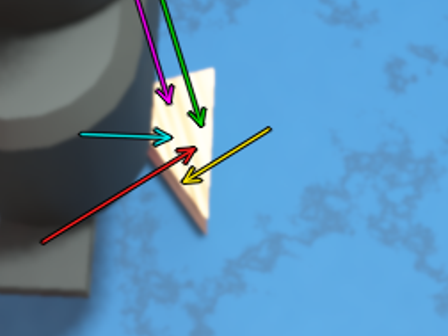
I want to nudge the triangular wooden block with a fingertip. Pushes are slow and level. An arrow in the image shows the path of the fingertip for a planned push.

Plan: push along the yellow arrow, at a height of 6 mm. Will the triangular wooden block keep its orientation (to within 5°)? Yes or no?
No
